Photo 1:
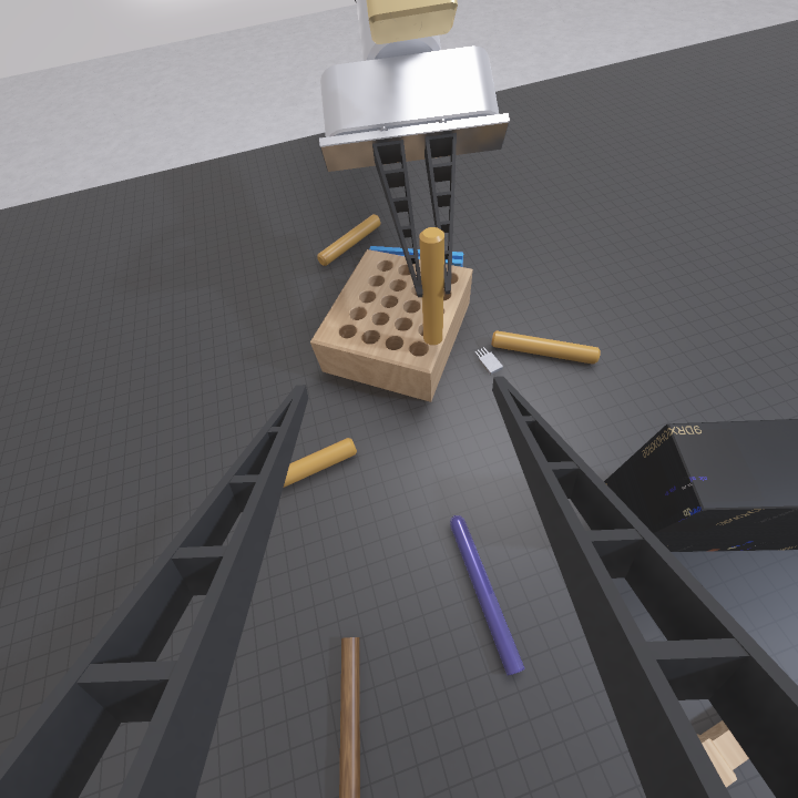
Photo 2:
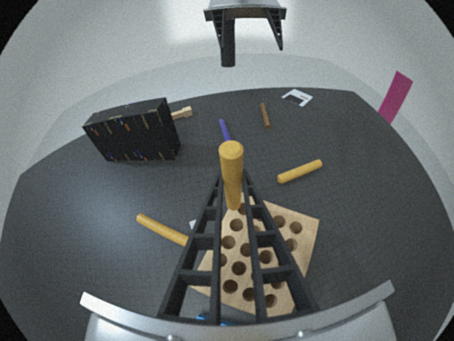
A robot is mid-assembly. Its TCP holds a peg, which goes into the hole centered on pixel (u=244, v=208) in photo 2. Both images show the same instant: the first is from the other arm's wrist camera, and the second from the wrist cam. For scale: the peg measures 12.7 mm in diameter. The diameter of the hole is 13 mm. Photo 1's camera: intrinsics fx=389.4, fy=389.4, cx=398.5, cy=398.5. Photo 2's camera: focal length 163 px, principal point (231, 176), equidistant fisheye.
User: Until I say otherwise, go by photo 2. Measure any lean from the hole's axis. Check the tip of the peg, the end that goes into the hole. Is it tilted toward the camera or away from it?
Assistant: Away from it
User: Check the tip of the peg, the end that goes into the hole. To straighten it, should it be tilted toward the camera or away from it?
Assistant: Toward the camera
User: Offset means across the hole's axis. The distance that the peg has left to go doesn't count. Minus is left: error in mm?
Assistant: -9.9 mm
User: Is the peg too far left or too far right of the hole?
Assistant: left
